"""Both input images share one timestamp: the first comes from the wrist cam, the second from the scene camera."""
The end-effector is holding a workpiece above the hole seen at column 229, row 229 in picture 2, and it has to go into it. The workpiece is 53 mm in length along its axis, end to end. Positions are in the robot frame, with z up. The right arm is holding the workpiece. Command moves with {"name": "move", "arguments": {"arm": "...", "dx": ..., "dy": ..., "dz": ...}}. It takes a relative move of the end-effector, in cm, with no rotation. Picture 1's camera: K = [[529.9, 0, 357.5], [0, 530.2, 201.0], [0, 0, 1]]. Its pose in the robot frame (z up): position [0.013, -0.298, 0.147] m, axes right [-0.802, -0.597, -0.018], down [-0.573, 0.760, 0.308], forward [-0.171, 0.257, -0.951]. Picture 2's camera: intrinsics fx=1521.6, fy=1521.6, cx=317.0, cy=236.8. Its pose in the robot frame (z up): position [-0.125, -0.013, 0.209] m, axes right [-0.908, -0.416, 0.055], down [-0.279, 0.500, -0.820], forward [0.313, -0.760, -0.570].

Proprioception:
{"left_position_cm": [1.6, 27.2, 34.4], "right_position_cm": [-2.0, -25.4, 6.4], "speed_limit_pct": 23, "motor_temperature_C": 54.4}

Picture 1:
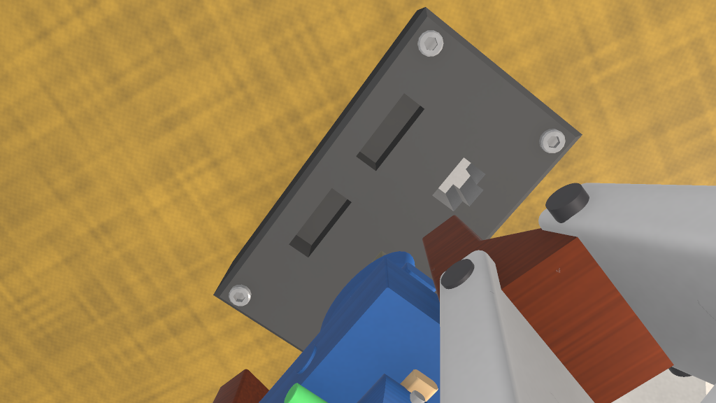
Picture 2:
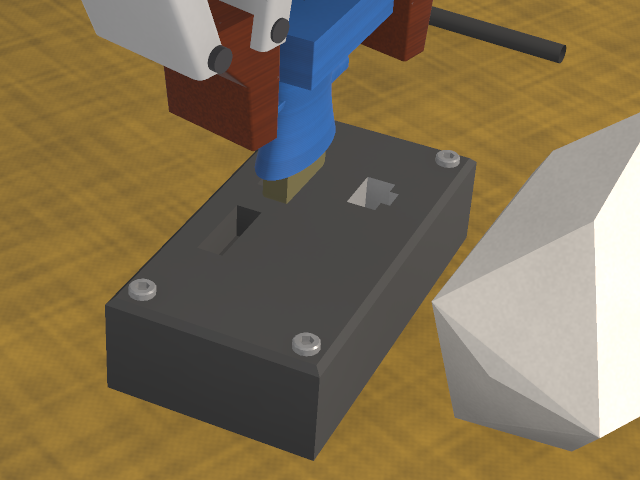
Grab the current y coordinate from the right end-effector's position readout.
-25.4
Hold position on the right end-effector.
{"name": "move", "arguments": {"arm": "right", "dx": 0.0, "dy": 0.0, "dz": 0.0}}
